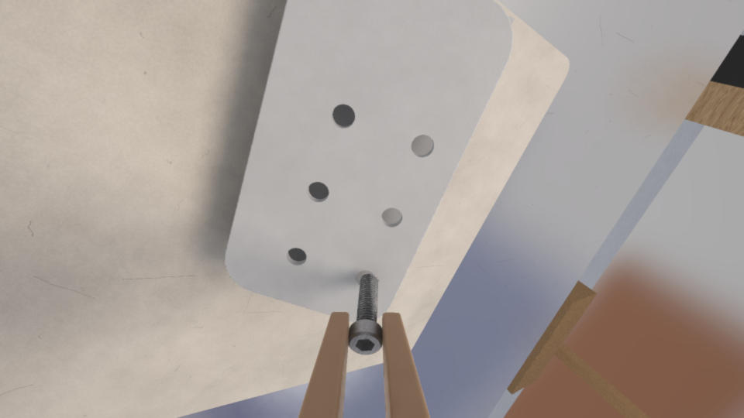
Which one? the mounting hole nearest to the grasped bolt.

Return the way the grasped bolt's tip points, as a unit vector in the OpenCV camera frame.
[0.04, -0.52, 0.85]

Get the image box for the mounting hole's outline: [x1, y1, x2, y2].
[355, 270, 375, 286]

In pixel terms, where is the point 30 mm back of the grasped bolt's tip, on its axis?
(365,336)

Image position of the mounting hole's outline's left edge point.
(355,278)

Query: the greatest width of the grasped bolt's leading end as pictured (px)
18 px

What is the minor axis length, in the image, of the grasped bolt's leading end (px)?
13 px

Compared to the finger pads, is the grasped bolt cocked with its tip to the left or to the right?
right

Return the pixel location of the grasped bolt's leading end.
(369,279)

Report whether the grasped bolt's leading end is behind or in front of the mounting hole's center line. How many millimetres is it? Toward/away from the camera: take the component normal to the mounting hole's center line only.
in front, 0.7 mm

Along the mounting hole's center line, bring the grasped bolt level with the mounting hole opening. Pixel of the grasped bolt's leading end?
(369,277)

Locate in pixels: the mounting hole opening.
(365,278)

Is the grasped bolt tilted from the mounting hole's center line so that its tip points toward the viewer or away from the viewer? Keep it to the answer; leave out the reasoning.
toward

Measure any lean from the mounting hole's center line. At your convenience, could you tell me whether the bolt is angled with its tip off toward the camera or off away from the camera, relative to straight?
Toward

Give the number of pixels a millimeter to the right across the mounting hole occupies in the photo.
2.3

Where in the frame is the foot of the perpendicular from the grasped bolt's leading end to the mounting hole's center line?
(365,281)

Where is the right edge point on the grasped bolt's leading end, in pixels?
(378,280)
